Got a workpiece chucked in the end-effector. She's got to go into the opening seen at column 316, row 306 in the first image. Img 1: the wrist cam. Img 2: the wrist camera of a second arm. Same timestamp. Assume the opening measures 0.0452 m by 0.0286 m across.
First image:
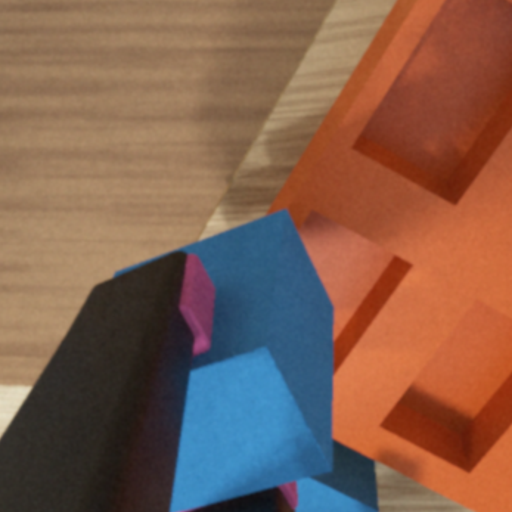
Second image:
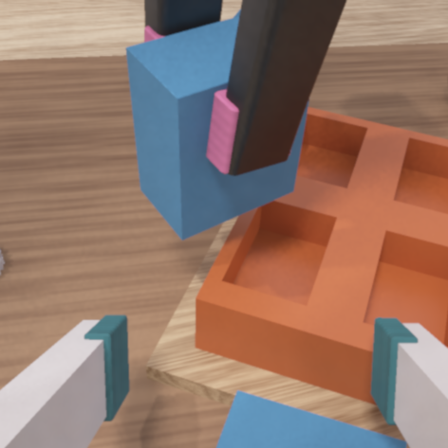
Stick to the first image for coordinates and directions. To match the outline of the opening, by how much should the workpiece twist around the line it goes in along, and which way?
Anticlockwise, 37°.
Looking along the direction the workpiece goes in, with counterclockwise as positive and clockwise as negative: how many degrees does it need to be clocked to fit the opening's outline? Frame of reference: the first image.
37°
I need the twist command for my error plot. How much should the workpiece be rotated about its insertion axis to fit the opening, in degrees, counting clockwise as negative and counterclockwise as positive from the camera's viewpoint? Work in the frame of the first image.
37°
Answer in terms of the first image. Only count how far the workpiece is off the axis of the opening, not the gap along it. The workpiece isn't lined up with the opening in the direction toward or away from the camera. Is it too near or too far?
Too near
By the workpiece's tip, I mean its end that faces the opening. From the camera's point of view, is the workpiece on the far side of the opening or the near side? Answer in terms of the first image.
The near side
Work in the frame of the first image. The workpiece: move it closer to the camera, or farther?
Farther
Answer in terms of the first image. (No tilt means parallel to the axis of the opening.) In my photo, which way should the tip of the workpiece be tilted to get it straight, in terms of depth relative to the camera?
Away from the camera
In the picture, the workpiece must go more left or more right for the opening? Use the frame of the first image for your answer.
More right
